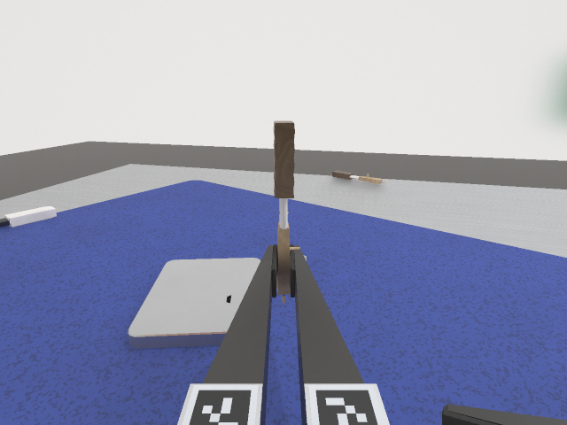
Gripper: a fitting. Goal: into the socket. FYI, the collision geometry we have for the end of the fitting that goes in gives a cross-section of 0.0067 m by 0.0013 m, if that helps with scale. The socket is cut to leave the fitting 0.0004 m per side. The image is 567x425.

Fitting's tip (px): (283, 300)
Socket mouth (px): (228, 299)
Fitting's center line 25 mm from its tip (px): (283, 253)
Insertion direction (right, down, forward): [0.00, 0.94, 0.33]
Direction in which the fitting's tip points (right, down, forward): [0.00, 0.95, 0.33]
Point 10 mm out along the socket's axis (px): (227, 284)
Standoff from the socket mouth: 0.0183 m
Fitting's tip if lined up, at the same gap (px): (227, 271)
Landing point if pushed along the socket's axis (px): (283, 331)
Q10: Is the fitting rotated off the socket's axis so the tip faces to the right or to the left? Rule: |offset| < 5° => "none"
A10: none
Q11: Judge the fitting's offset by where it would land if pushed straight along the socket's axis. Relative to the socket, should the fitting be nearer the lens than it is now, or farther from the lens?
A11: Farther
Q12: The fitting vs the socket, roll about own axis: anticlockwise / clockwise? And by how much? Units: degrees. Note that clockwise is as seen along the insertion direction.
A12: Unclear from this view: probably between 24° clockwise and 10° anticlockwise. I'd look again from closer, or from another side.
